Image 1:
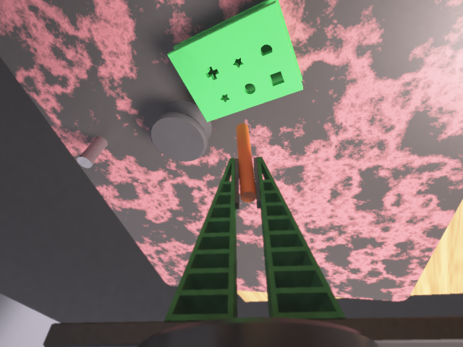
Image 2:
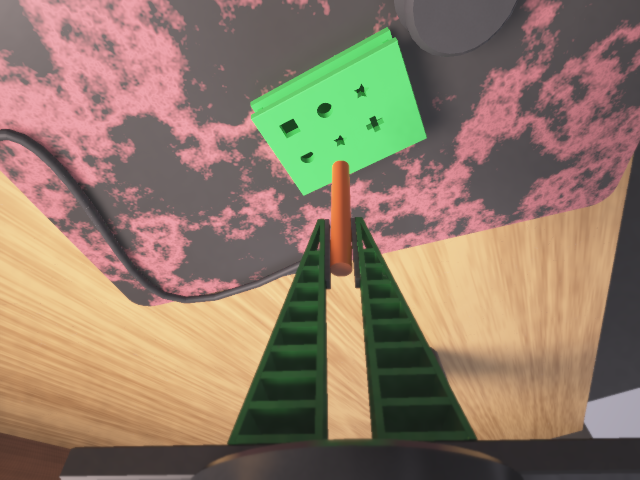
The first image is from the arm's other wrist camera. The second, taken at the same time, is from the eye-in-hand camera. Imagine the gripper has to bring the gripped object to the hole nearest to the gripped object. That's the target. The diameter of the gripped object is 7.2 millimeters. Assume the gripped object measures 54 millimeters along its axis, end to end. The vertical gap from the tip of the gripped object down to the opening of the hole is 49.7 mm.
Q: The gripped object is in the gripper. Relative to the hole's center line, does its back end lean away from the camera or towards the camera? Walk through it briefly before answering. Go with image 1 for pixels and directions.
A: Tip at (242, 128)
50 mm back along its center line: (247, 190)
If it were straight, that would be at (229, 190)
The difference has a component of 2.9 px towards the camera
At about 1.48 px/mm, that's 2.9 / 1.48 = 2.0 mm
Its back end leans asin(2.0 / 50) = 2° that way, so its tip points away from the camera
=> Towards

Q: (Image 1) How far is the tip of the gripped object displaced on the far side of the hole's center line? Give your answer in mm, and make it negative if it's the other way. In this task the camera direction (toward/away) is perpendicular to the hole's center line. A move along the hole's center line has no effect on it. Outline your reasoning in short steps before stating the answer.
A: Image 1: tip at (242, 128), hole at (249, 88)
Image 2: tip at (340, 167), hole at (325, 110)
Let g be the gap along the axis, d the offset away from image 1's camera, and s the offset to the right in image 1
s ≈ 0.7 mm
In image 1 it looks 22.6 mm out along the axis: 0.45 g + 0.89 d = 22.6
In image 2 it looks 23.4 mm out along the axis: 0.48 g - 0.8 d - 0.37 s = 23.4
Solving: g = 49.7 mm, d = 0.3 mm
=> +0.3

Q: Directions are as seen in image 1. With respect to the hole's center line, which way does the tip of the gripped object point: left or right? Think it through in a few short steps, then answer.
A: Tip at (242, 128)
50 mm back along its center line: (247, 190)
If it were straight, that would be at (229, 190)
The difference has a component of 18.3 px right
At about 2.19 px/mm, that's 18.3 / 2.19 = 8.4 mm
Its back end leans asin(8.4 / 50) = 10° that way, so its tip points left
=> Left
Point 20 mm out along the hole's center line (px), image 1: (246, 102)
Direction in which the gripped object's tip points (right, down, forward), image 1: [-0.02, -0.68, 0.73]
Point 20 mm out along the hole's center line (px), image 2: (331, 130)
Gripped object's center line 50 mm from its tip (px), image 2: (341, 259)
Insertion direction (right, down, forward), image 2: [-0.14, -0.71, 0.69]
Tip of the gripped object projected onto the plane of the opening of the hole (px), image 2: (323, 110)
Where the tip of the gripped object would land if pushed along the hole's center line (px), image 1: (250, 89)

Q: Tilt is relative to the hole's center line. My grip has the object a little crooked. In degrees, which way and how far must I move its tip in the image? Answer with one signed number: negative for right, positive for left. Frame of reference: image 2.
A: 10°
